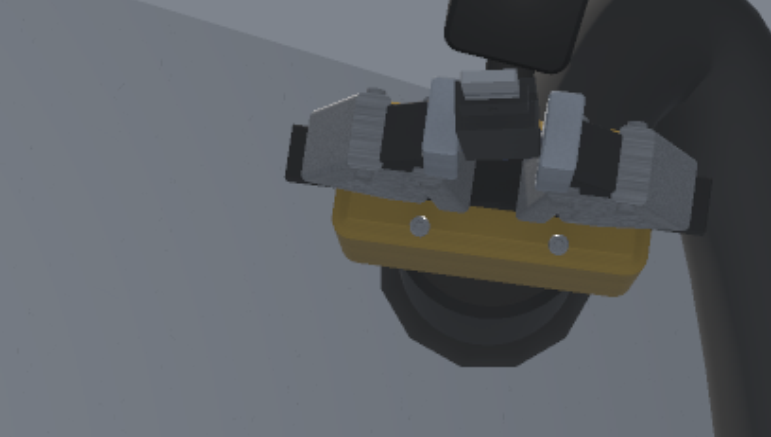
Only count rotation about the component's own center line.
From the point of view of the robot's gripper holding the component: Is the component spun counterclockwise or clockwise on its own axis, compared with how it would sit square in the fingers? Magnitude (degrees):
Clockwise, 9 deg

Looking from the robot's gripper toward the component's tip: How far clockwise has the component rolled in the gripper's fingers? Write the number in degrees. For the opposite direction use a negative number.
9
